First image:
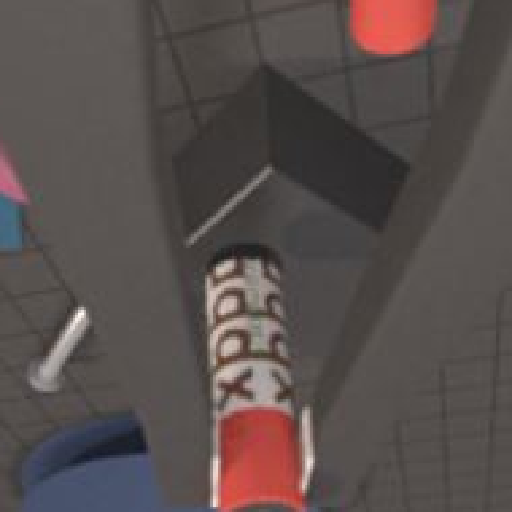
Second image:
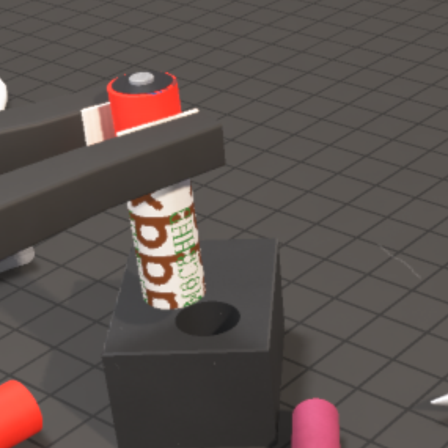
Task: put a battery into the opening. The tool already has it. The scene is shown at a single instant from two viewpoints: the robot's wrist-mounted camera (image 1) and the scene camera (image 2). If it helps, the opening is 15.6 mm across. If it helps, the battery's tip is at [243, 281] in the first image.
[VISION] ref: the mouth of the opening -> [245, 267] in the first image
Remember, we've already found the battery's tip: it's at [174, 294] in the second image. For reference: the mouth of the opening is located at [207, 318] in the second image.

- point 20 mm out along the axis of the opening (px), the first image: [248, 347]
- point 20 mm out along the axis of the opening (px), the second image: [198, 244]
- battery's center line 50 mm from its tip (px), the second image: [141, 82]
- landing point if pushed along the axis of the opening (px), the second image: [179, 333]
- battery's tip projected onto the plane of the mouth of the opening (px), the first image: [241, 239]
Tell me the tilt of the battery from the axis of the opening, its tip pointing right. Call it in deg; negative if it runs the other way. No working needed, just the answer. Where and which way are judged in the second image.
+1
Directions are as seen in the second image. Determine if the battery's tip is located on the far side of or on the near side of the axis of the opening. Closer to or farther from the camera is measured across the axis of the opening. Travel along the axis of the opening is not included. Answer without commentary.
near side
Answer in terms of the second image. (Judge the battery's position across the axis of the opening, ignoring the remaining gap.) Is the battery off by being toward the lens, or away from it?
Toward the lens, 5 mm.
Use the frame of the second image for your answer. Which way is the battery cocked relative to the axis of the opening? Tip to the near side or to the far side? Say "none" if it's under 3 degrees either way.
none
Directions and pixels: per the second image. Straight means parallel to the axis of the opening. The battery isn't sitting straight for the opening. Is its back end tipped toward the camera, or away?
Away
